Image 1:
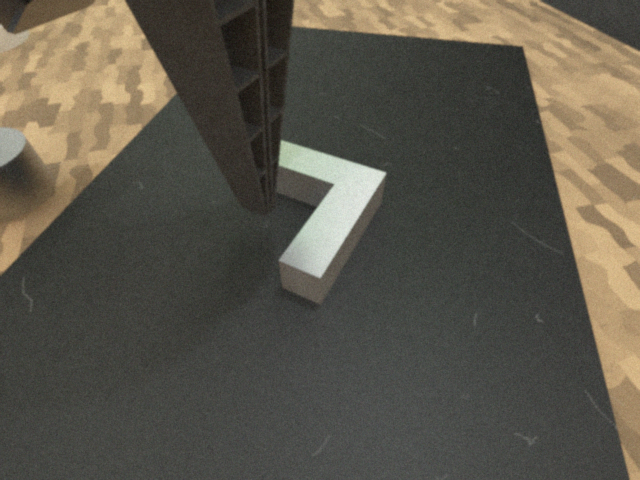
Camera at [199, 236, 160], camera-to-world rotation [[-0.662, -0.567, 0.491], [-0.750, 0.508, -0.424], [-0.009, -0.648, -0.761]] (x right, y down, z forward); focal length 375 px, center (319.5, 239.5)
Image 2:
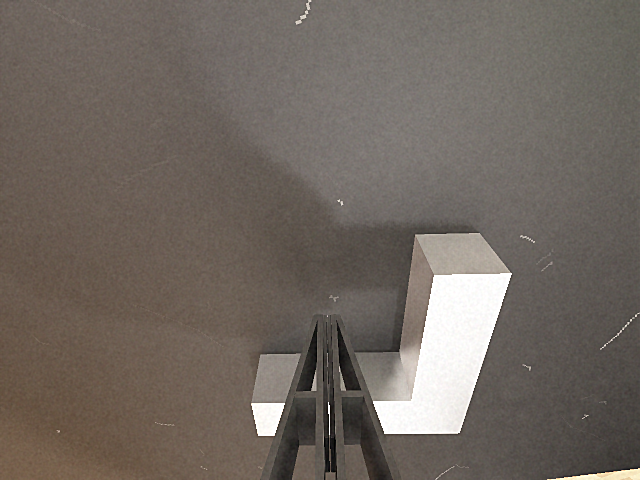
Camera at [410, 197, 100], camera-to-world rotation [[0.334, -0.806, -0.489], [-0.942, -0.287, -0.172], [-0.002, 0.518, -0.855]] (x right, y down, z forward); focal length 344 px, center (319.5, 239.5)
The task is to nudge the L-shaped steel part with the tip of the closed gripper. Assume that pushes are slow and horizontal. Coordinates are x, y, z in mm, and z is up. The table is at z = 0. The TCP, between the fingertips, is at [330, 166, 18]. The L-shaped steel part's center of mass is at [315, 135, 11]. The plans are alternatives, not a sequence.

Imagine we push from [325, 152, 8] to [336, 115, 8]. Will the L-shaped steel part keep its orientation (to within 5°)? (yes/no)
no

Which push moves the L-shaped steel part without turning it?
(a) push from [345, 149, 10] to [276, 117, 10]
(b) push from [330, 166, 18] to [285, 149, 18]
(a)

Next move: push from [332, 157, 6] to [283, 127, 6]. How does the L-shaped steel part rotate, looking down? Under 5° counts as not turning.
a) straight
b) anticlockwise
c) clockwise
b

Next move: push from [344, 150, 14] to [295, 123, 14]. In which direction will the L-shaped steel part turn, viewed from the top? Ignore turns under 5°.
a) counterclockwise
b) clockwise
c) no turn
c

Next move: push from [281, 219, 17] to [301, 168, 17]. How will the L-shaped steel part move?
It slides along with almost no turn.

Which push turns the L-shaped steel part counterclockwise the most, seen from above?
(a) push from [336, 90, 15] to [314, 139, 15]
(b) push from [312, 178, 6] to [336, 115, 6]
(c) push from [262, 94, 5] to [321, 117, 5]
(c)

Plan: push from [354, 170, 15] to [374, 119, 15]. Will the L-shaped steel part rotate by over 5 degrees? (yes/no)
yes

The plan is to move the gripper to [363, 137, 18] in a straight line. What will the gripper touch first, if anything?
The L-shaped steel part
